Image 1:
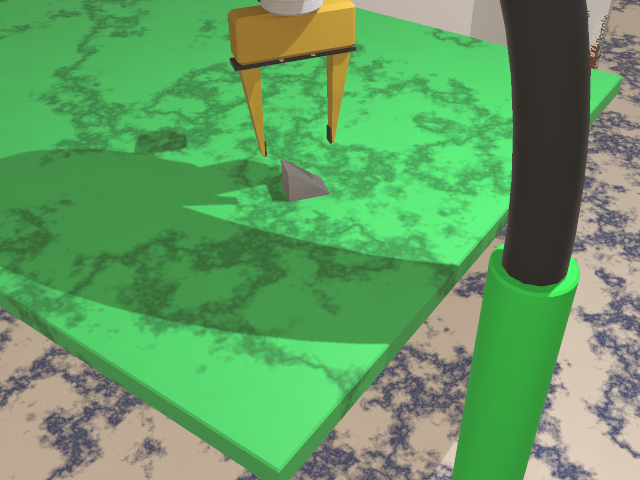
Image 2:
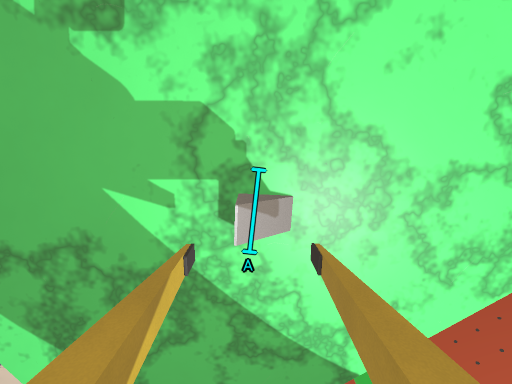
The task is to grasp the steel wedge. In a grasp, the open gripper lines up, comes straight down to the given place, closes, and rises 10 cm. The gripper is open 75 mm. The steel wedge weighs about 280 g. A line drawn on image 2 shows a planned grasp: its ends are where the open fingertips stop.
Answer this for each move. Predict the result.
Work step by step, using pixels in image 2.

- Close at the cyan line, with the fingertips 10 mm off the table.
Open fingertips: (249, 251) and (258, 169)
Way in: clear.
The fingers overlap it by 26 mm from their tips.
Width at the pads: 31 mm
Once gripped, the pads press on it head-on.
Weight: about 280 g
Center of mass: (257, 215), 3 mm horizontally from the middle of where it's gripped
The pads can hold that.
Answer: It's held firmly, and lifts cleanly.
